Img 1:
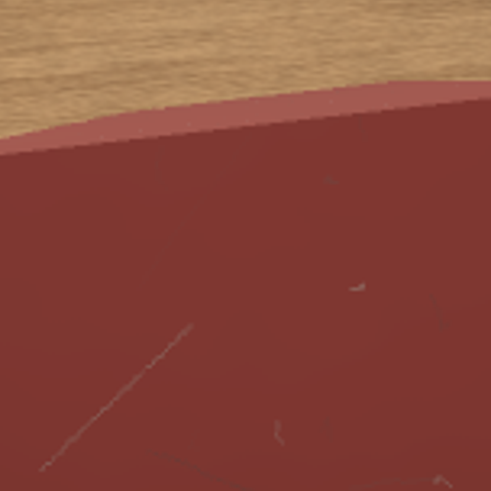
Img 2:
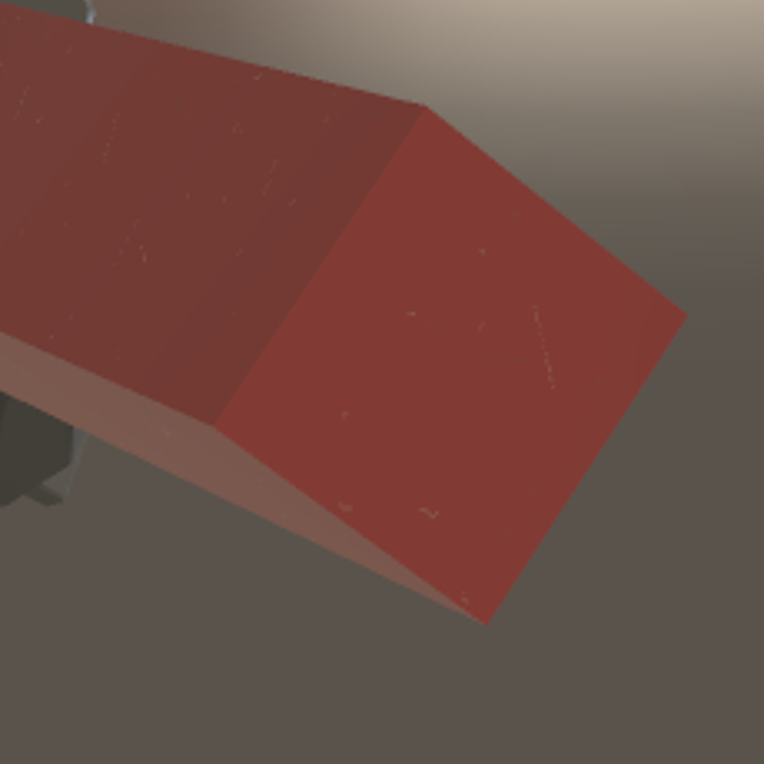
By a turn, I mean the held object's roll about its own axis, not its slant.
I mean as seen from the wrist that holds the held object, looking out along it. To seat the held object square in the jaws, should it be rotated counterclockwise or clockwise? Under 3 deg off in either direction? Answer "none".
Clockwise

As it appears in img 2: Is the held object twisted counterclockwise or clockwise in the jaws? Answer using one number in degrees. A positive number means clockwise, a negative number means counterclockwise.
6.6

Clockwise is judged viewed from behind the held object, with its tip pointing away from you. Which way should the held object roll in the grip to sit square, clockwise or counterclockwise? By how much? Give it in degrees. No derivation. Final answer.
6.6 deg clockwise

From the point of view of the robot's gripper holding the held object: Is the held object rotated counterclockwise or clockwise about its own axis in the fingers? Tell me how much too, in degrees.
6.6 deg counterclockwise
